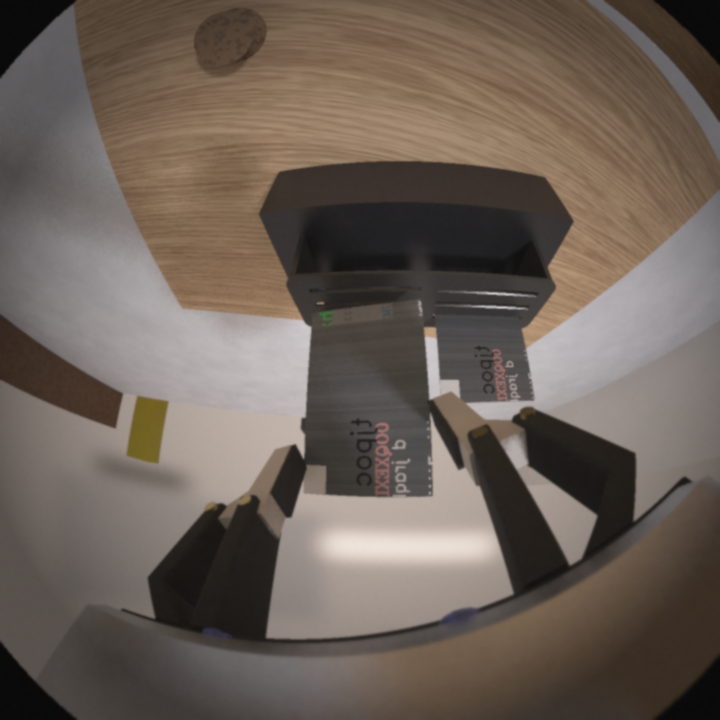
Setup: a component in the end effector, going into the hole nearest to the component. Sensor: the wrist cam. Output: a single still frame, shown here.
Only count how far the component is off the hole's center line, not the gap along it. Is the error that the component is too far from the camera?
No

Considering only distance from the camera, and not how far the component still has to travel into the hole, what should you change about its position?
Move it farther from the camera

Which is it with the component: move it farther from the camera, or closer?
Move it farther from the camera, 1.6 mm.

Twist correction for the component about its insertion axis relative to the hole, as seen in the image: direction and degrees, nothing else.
clockwise 9°

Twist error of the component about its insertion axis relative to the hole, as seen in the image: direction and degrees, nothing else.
counterclockwise 9°

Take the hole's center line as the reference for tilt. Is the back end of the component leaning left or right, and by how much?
Right, 2°

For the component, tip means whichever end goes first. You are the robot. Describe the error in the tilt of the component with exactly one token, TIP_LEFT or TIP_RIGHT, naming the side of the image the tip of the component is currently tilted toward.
TIP_LEFT

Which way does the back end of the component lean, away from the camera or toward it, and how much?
Away from the camera, 3 degrees.

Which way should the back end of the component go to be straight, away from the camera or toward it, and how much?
Toward the camera, 3 degrees.

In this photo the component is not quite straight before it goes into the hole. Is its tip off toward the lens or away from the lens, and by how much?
Toward the lens, 3°
